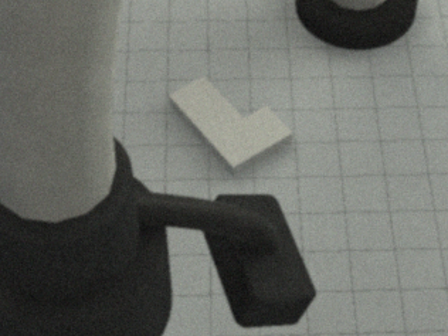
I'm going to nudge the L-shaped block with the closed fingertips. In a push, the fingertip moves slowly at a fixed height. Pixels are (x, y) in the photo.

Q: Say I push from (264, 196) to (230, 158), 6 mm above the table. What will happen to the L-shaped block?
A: It slides, and turns clockwise by about 15° (seen from above).
